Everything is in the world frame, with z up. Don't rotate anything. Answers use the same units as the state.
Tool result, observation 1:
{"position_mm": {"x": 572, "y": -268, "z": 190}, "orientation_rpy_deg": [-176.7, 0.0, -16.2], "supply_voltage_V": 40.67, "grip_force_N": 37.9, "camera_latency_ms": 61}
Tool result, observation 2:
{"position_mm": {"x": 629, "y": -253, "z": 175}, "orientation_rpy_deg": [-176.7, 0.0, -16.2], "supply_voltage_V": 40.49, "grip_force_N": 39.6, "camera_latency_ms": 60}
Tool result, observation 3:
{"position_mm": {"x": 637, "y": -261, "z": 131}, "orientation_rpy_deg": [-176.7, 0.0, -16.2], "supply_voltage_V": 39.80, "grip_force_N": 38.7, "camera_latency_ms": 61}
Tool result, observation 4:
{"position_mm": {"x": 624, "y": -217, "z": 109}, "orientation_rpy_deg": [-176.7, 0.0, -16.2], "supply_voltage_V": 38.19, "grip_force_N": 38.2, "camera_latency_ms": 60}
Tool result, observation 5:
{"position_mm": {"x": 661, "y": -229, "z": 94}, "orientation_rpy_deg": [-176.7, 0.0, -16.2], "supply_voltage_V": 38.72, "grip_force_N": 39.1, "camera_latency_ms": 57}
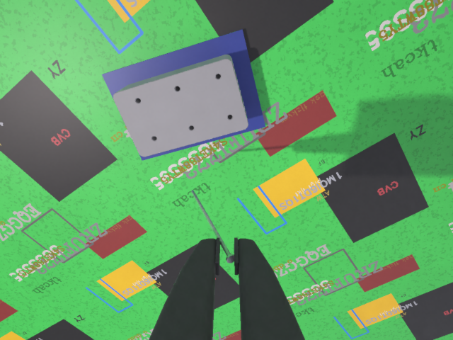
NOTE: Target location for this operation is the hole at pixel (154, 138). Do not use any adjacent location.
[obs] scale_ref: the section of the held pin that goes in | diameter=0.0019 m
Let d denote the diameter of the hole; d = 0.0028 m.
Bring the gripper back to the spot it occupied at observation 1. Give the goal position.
{"x": 572, "y": -268, "z": 190}
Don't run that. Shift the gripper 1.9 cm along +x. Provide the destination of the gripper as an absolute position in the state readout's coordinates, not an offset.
{"x": 680, "y": -229, "z": 94}
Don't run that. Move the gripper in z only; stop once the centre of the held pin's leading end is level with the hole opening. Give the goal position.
{"x": 661, "y": -229, "z": 73}
